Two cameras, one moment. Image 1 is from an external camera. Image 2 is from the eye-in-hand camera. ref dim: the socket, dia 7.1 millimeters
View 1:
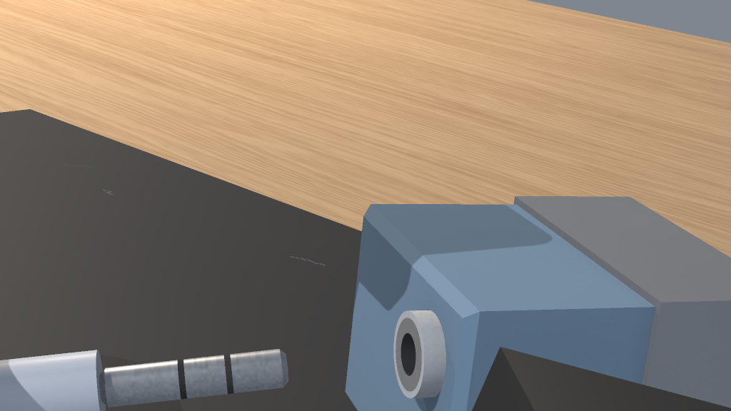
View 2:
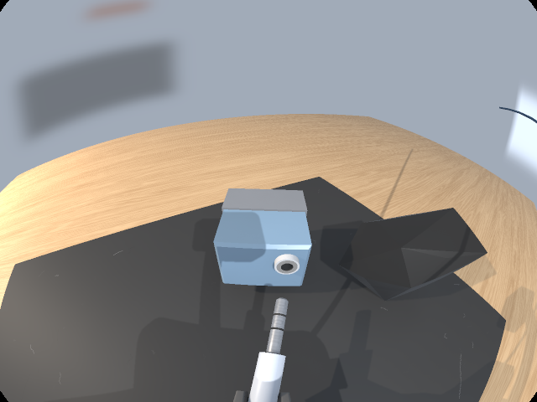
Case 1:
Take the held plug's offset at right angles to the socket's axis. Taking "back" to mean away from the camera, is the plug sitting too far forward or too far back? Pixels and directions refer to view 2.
too far back

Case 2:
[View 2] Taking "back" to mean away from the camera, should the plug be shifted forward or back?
forward

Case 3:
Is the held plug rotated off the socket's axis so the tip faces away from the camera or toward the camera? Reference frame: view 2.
Toward

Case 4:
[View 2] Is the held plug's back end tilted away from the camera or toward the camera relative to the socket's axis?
Away

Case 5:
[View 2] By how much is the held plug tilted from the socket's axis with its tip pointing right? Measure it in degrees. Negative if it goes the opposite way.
10.0

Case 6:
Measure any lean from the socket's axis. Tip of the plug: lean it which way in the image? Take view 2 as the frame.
Left
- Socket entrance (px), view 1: [408, 354]
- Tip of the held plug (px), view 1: [287, 367]
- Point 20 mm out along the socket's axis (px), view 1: [291, 358]
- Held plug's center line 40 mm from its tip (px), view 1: [37, 395]
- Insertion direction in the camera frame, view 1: [0.95, 0.00, 0.32]
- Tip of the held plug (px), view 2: [282, 299]
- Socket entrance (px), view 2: [287, 267]
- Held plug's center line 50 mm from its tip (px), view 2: [264, 393]
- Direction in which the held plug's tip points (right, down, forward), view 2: [0.18, -0.66, 0.73]
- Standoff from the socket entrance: 20 mm
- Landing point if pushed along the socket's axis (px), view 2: [281, 270]
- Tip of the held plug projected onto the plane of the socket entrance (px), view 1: [400, 363]
